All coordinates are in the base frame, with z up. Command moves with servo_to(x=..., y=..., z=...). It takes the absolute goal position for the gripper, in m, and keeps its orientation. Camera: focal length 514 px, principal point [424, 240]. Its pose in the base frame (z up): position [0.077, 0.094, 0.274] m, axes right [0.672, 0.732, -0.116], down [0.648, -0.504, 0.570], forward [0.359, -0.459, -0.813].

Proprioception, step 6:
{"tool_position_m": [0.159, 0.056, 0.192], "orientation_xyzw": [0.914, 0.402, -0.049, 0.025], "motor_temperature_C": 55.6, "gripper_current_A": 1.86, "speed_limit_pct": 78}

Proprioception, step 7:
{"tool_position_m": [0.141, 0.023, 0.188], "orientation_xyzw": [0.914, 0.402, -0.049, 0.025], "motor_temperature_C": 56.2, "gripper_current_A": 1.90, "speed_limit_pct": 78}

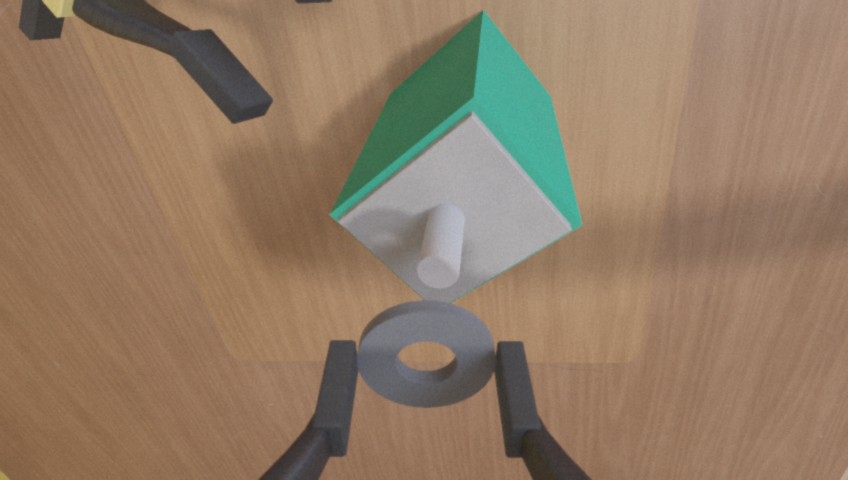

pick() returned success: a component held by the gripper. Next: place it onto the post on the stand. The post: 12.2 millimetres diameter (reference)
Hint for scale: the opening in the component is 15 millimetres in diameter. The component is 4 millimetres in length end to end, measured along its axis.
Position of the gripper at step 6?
[0.159, 0.056, 0.192]

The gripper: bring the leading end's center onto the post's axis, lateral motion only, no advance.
servo_to(x=0.139, y=0.025, z=0.188)

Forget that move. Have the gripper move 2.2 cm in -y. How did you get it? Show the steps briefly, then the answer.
Now at [0.141, 0.023, 0.188]
Move by [0.000, -0.022, 0.000]
x: 0.141 + 0.000 = 0.141
y: 0.023 - 0.022 = 0.001
z: 0.188 + 0.000 = 0.188
Answer: servo_to(x=0.141, y=0.001, z=0.188)

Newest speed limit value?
78%
